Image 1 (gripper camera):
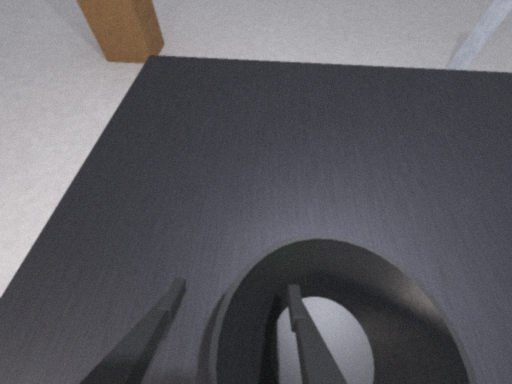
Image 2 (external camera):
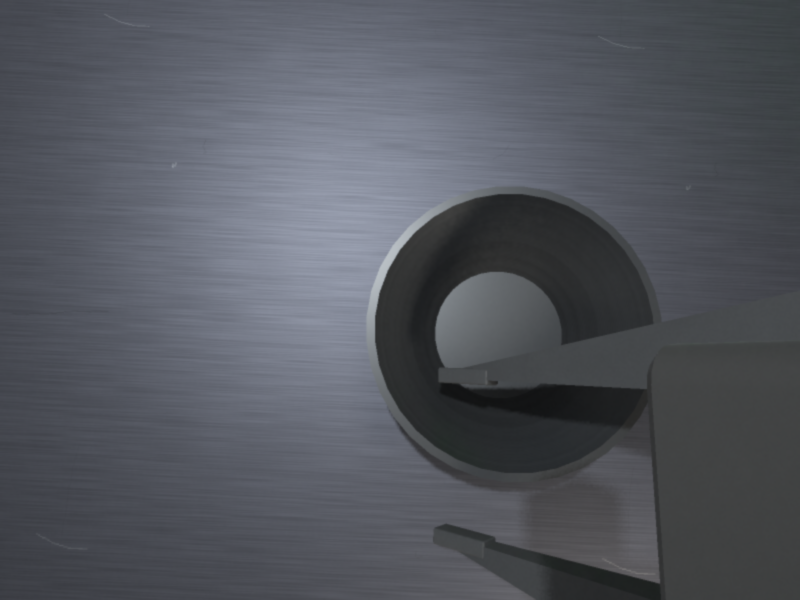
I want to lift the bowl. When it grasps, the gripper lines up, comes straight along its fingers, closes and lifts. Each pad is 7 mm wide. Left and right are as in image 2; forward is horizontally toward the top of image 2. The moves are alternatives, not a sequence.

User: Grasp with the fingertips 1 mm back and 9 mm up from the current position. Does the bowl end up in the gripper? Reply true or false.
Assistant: false

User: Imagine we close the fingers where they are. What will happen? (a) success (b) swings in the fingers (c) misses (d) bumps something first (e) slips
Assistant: b

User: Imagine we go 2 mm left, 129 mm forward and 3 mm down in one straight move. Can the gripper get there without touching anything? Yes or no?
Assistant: No
